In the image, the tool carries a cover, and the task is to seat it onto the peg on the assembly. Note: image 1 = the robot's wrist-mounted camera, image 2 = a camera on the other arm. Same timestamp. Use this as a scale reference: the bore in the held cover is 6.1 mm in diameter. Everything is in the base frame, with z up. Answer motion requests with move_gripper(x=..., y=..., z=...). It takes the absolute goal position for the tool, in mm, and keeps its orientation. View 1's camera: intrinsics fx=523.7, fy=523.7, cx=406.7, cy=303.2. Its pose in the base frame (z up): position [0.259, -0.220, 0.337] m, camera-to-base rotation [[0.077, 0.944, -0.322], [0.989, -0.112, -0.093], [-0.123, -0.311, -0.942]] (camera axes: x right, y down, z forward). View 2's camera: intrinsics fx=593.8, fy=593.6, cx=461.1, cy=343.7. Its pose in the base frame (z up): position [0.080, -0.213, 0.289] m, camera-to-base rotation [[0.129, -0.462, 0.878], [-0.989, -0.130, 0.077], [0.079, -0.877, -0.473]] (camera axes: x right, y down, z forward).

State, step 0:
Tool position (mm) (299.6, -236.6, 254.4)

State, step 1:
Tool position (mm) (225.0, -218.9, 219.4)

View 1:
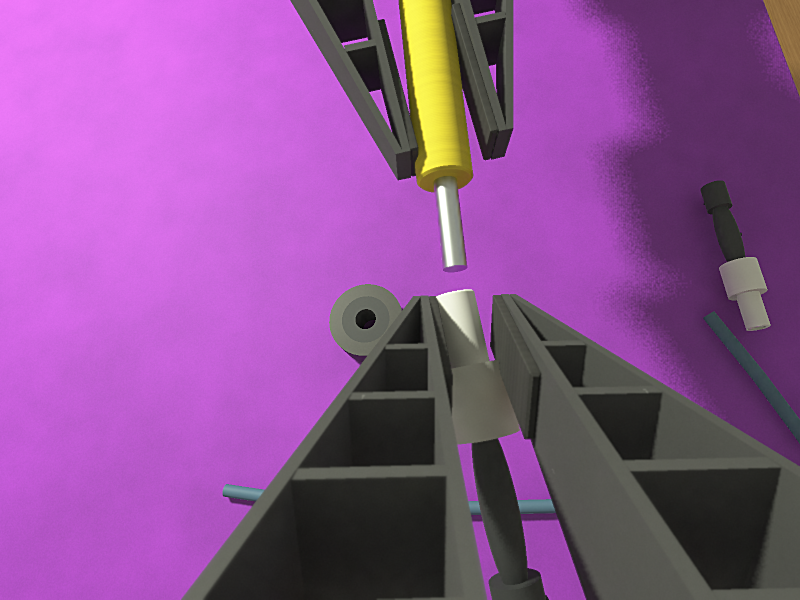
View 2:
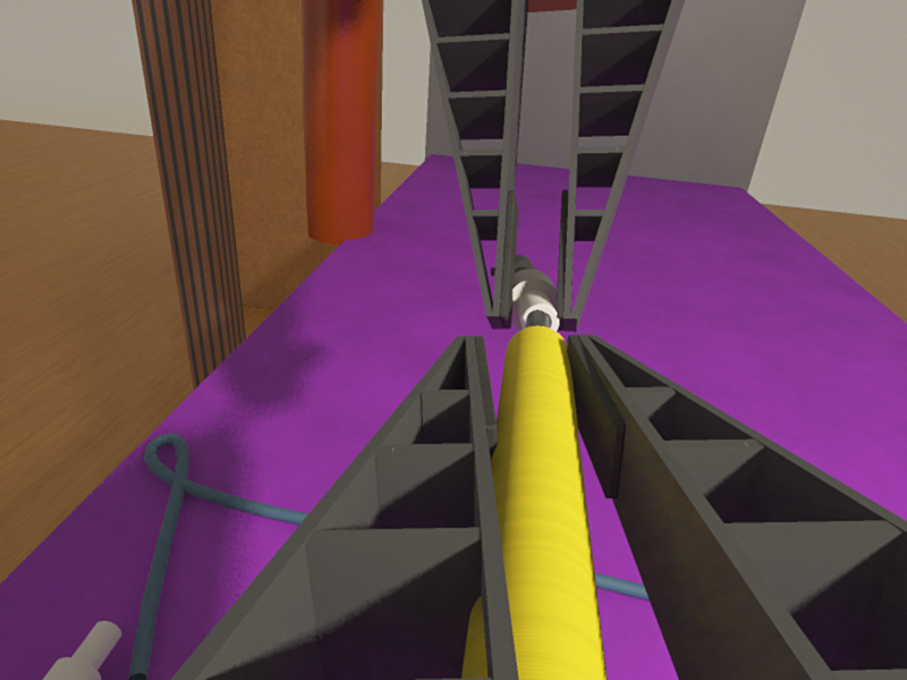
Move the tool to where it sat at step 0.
move_gripper(x=299.6, y=-236.6, z=254.4)
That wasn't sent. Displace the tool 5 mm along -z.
move_gripper(x=225.0, y=-218.9, z=214.4)
